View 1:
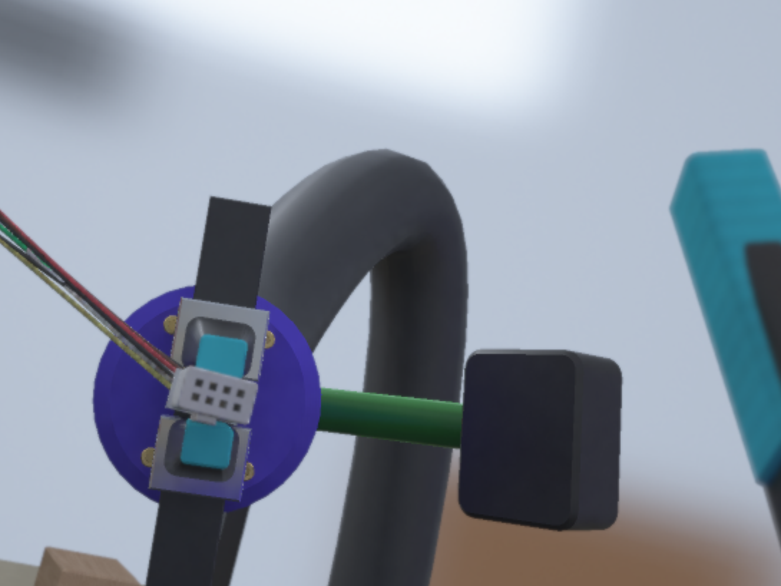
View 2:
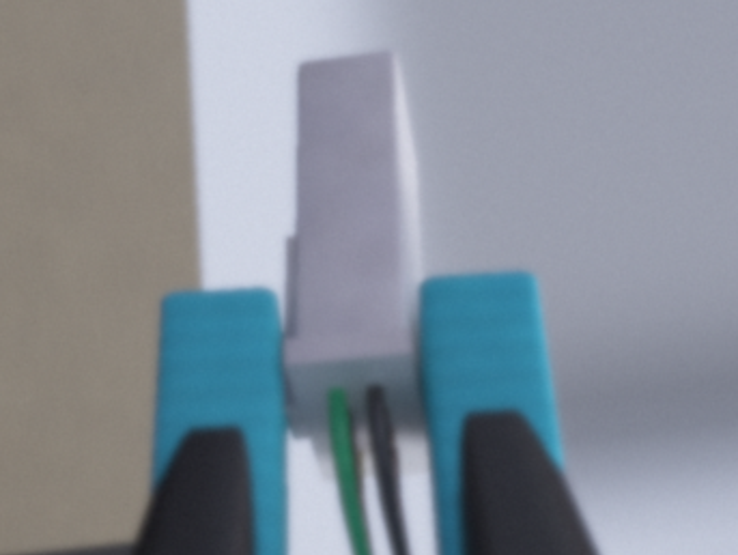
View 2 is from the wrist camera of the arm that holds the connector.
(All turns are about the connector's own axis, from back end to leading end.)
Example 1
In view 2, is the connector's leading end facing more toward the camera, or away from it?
Away

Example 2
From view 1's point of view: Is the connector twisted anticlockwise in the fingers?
No
